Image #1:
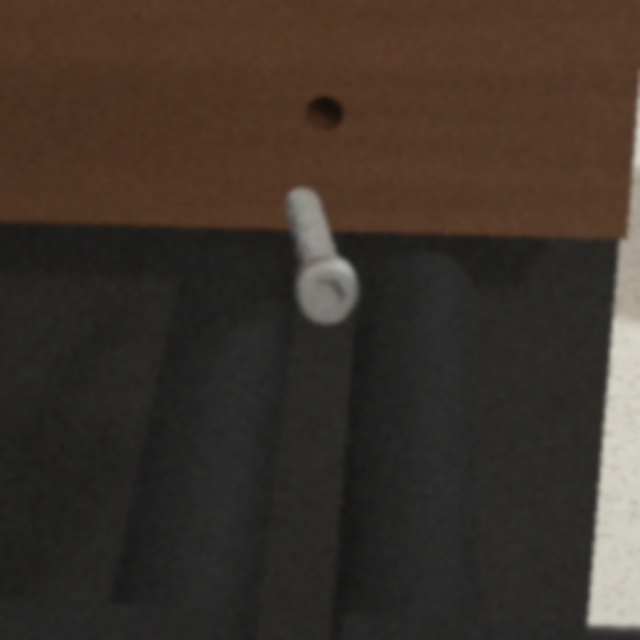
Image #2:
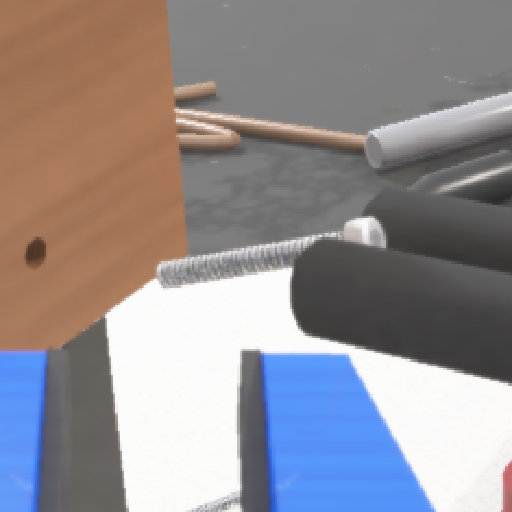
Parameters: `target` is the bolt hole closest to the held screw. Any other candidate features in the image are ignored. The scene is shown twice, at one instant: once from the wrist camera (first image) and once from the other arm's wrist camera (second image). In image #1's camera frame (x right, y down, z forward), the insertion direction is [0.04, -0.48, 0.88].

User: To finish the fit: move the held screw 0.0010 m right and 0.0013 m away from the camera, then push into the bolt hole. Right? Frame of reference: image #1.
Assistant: Not yet. Swing the held screw's rear end 6° left and 18° away from the camera, pivoting on its leading end. Then make that move, and guide it straight in.
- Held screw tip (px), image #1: [302, 204]
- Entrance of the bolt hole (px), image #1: [324, 113]
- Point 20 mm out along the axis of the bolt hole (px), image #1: [310, 229]
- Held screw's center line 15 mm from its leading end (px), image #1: [316, 254]
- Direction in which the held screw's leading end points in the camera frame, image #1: [-0.11, -0.20, 0.97]
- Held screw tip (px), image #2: [163, 276]
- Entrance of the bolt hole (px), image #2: [35, 253]
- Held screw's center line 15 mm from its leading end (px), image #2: [285, 255]
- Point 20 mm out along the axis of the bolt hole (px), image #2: [181, 288]
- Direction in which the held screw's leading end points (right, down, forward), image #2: [-0.83, 0.11, 0.55]
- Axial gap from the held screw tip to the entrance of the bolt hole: 0.0184 m
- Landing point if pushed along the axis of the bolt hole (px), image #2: [29, 245]
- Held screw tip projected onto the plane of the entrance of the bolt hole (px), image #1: [315, 99]
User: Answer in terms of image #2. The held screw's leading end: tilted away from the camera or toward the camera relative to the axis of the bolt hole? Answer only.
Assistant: Away
